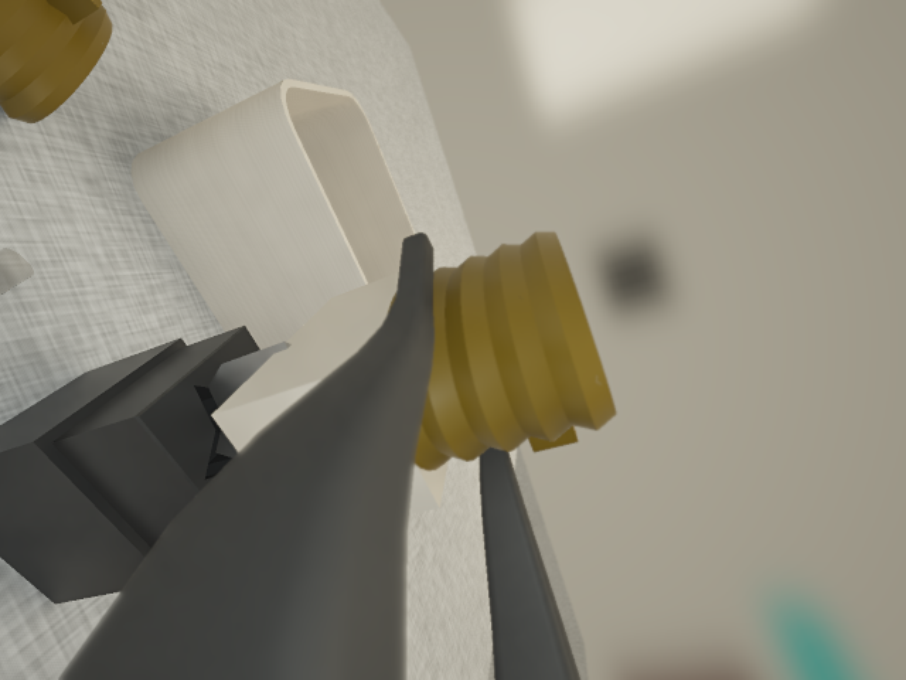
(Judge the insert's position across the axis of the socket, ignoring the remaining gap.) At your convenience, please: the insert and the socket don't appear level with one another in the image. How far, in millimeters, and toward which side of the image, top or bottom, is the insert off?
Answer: Toward the top, 2 mm

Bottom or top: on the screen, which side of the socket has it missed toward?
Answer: top

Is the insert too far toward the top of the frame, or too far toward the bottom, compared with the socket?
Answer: Too far toward the top
